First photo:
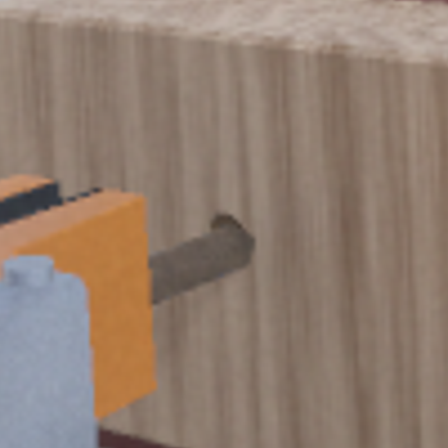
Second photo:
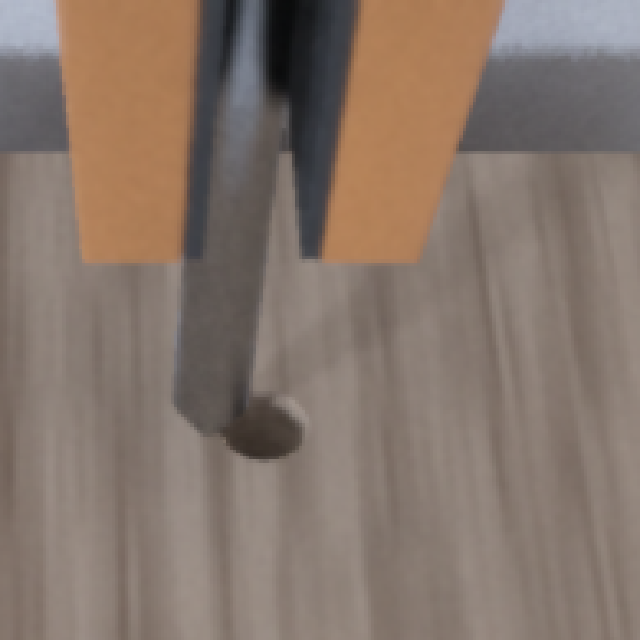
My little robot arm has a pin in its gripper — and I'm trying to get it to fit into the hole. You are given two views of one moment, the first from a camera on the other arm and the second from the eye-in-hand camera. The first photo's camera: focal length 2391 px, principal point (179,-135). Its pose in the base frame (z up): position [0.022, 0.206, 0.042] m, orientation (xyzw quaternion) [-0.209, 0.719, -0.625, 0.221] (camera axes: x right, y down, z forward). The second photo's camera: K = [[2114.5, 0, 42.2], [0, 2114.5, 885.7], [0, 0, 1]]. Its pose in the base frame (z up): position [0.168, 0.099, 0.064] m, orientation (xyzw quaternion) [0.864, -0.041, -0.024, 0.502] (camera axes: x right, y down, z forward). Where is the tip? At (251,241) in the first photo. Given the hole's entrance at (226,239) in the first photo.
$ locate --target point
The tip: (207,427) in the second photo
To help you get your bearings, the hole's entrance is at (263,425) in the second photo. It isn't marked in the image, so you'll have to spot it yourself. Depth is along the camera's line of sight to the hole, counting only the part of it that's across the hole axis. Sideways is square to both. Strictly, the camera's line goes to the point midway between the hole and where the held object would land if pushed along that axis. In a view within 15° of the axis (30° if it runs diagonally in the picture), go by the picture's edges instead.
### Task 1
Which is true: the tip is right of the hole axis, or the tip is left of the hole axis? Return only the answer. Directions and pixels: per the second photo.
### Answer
Left

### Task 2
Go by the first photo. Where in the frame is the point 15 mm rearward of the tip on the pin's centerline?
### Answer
(162,275)

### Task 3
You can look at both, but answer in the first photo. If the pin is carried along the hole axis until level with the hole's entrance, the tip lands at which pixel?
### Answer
(251,240)

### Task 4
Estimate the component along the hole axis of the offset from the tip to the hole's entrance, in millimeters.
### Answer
0 mm

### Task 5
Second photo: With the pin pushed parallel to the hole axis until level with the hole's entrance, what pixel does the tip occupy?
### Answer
(207,429)

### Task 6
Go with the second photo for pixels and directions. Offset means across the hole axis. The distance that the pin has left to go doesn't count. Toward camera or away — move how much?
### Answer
1 mm away from the camera.

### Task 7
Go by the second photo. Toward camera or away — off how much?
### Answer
1 mm toward the camera.

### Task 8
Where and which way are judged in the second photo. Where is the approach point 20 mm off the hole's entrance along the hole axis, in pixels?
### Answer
(294,189)

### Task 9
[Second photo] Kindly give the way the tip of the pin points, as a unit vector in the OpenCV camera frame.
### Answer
[0.00, 0.50, 0.87]

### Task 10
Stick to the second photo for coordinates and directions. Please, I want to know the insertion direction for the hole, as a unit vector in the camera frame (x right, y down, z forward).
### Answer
[0.00, 0.50, 0.87]

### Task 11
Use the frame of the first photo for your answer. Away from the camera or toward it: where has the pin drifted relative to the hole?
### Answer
Toward it

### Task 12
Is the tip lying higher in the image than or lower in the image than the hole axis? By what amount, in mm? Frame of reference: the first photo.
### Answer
Lower, 1 mm

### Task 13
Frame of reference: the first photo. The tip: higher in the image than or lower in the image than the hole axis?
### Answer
Lower

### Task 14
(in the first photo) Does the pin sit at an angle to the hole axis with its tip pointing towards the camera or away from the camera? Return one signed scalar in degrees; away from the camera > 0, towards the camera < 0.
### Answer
0.0
